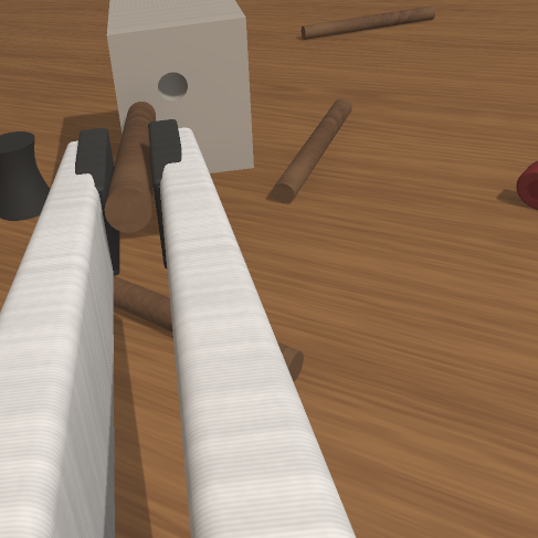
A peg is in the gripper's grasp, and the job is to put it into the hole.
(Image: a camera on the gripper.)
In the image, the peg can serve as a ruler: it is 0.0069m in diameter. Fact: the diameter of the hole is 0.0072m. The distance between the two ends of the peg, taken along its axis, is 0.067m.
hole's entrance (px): (172, 86)
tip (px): (141, 115)
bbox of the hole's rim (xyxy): [157, 72, 187, 100]
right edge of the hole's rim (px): (187, 84)
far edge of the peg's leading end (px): (143, 129)
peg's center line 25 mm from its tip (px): (138, 140)
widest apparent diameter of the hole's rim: 30 px
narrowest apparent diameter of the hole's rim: 28 px
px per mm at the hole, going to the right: 4.2
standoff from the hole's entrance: 1.9 mm
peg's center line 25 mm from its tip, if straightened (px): (144, 161)
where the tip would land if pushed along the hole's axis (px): (141, 112)

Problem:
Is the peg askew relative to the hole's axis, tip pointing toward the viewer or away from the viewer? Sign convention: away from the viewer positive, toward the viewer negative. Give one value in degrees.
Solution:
10.9

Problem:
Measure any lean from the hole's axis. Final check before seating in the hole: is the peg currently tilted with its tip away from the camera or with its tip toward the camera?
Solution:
It is tilted with its tip 10.9° away from the camera.

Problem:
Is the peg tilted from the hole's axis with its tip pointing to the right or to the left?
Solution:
right

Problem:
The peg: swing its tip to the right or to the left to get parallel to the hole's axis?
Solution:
left

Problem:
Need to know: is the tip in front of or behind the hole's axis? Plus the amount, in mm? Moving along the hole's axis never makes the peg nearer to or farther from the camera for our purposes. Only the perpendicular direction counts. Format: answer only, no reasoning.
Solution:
5.7 mm behind

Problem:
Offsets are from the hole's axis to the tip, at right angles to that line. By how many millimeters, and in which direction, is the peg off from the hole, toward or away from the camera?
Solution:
5.7 mm away from the camera
